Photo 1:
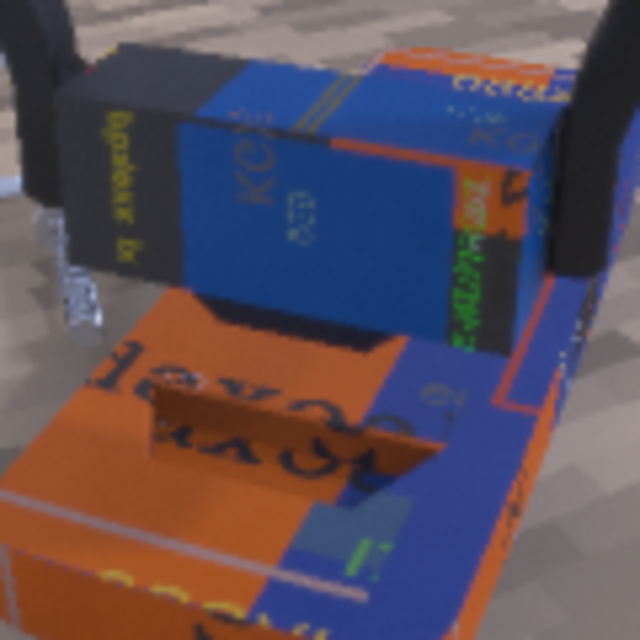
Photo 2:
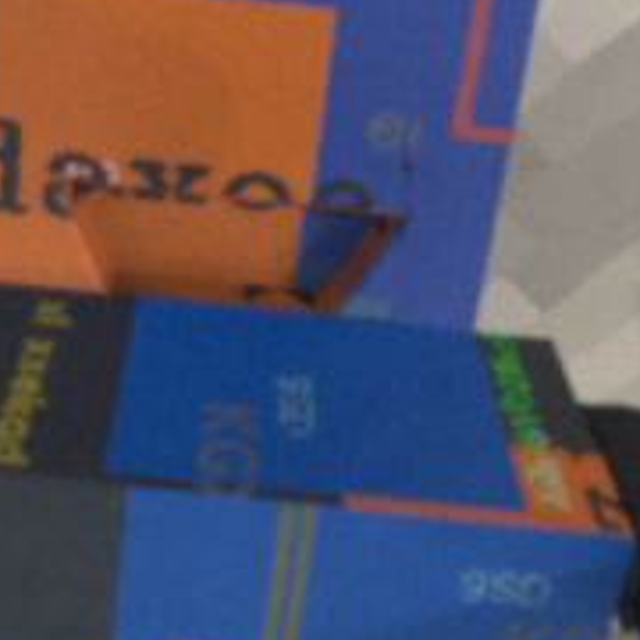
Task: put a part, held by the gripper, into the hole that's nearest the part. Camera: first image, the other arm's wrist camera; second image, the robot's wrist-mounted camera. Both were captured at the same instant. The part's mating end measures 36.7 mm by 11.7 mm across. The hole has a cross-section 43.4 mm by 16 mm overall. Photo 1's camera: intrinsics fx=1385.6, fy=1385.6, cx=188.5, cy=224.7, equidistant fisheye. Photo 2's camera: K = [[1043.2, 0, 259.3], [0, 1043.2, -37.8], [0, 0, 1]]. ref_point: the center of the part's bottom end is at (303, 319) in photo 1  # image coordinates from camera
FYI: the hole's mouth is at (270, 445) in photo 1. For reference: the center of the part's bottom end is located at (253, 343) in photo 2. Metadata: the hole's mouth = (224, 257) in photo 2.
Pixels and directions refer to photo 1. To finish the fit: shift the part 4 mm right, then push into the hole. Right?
No. That move goes the wrong way. Shift the part 4 mm left. Then guide it straight in.
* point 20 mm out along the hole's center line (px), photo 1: (269, 321)
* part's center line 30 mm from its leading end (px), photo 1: (304, 103)
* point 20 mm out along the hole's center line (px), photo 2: (217, 362)
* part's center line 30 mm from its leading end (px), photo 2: (248, 584)
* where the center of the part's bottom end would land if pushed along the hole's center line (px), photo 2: (256, 243)
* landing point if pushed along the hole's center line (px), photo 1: (302, 441)

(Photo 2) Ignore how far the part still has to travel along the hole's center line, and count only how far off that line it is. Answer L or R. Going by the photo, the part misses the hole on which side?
R

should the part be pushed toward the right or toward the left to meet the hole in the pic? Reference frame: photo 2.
toward the left
